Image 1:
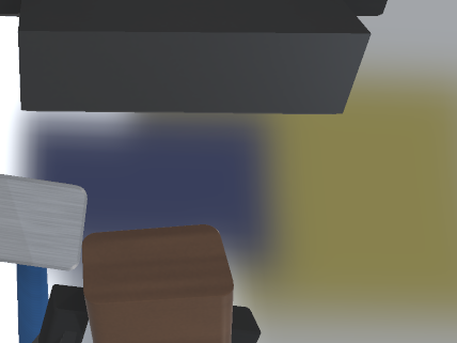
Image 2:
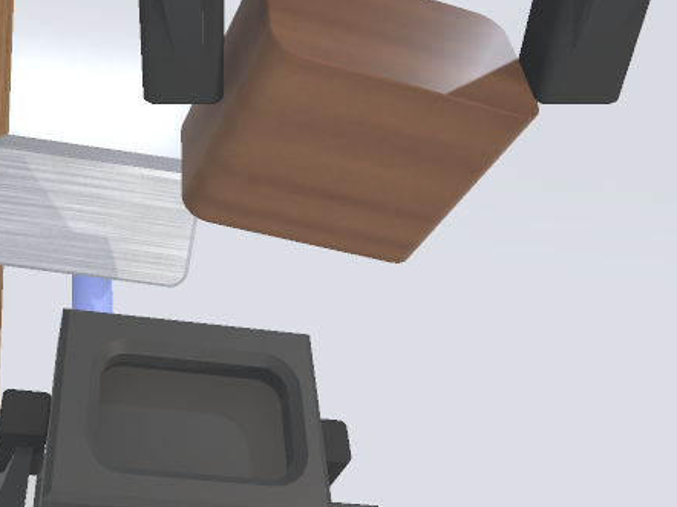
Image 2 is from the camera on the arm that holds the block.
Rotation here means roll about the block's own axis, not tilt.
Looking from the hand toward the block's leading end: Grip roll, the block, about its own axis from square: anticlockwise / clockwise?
Anticlockwise

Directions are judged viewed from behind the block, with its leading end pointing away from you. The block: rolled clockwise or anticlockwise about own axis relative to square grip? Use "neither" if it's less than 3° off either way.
neither

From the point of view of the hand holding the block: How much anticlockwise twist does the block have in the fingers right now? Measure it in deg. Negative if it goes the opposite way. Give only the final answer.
2

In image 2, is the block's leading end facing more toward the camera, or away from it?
Away

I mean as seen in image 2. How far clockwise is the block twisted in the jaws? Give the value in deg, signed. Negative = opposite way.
-2
